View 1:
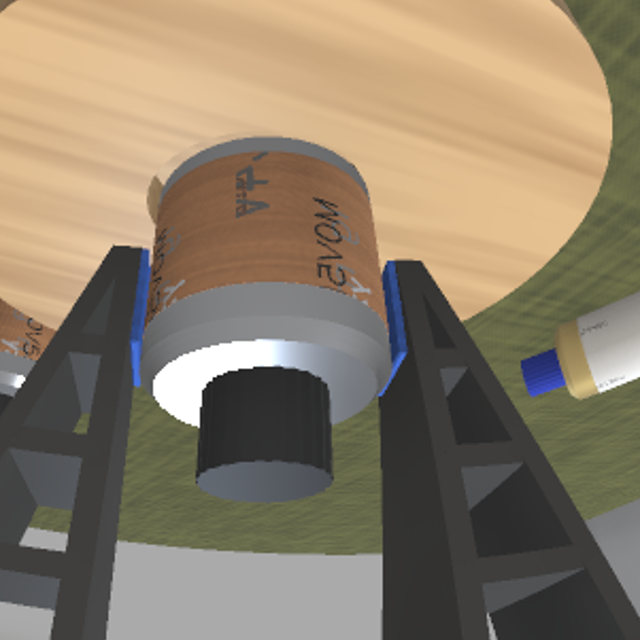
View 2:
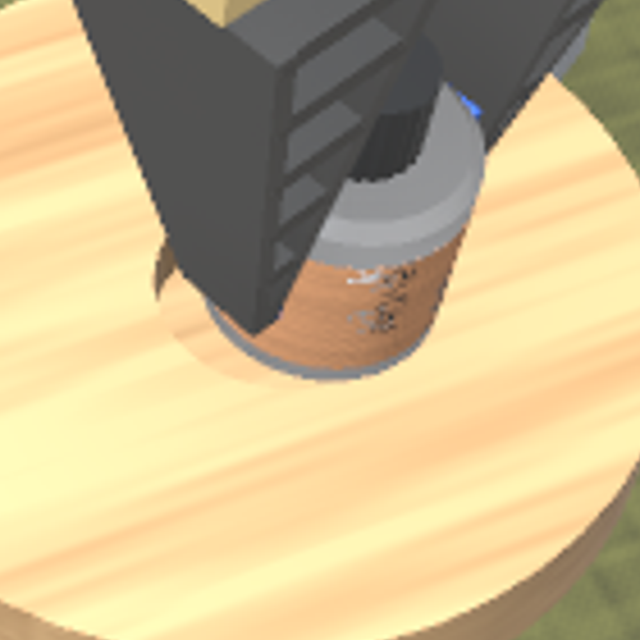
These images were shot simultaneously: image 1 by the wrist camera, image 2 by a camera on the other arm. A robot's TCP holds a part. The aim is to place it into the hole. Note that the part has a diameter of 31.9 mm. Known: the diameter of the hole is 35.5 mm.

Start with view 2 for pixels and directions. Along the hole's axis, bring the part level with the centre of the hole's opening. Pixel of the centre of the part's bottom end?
(314, 310)

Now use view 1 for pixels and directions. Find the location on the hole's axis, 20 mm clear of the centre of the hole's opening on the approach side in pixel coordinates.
(260, 312)

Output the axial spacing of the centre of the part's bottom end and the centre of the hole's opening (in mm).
4.3

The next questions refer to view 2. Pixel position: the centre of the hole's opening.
(284, 281)

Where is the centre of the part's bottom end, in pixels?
(316, 290)

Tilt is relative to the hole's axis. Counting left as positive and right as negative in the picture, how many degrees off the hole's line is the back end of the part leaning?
-5°

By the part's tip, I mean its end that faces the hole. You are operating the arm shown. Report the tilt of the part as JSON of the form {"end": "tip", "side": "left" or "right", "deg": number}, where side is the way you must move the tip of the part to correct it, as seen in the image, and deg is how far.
{"end": "tip", "side": "right", "deg": 5}

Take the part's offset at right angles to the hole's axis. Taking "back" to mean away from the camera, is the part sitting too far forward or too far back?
too far forward

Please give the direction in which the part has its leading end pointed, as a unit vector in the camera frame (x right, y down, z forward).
[-0.05, 0.58, 0.81]

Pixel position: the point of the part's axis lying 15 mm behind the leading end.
(335, 220)

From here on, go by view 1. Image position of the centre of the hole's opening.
(255, 204)

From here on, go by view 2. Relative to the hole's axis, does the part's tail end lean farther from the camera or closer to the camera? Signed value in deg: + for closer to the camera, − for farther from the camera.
+1

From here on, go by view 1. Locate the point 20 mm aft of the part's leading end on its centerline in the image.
(265, 313)

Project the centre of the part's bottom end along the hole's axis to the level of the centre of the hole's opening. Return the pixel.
(262, 181)

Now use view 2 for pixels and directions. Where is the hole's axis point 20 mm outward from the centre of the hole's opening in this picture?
(293, 186)

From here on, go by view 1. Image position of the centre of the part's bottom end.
(264, 202)
